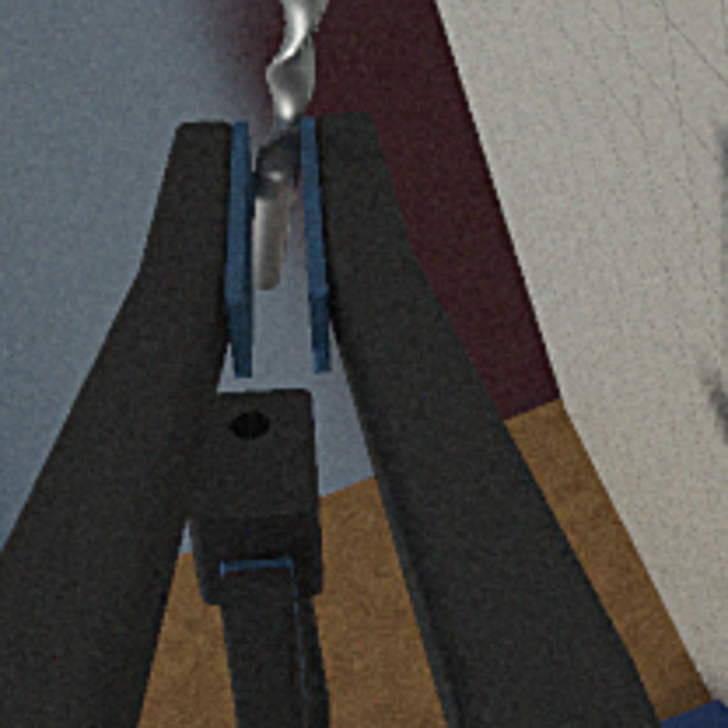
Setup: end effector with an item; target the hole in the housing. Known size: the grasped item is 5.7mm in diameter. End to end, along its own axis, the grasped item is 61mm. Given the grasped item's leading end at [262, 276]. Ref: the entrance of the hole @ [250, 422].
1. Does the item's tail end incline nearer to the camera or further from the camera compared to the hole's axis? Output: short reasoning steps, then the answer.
If it were straight, the item would be seen about 53° from end-on
It's seen about 33° from end-on
Its tail end leans 53 - 33 = 20° nearer to the camera, so its leading end points further from the camera
Answer: nearer

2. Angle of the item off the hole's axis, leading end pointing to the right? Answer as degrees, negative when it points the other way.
-7

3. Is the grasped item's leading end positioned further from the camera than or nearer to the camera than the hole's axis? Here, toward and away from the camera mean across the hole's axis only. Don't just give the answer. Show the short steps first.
Leading end at [262, 276], hole at [250, 422]
Gap along the axis ≈ 29.9 mm
Pushed straight in, it lands at [276, 424]
Its miss has a component of 5.4 px nearer to the camera
Scale that way ≈ 4.38 px/mm
Offset = 5.4 / 4.38 = 1.2 mm
Answer: nearer

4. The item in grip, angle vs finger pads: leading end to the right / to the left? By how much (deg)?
left, 9°
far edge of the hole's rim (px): [248, 409]
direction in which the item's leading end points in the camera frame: [-0.14, 0.58, 0.81]
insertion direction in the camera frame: [0.03, 0.82, 0.57]
